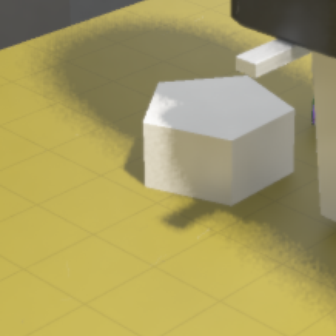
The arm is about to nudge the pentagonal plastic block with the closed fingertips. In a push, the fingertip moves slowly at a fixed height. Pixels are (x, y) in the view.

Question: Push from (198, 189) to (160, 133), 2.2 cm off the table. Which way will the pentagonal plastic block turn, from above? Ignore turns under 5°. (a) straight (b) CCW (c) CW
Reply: c
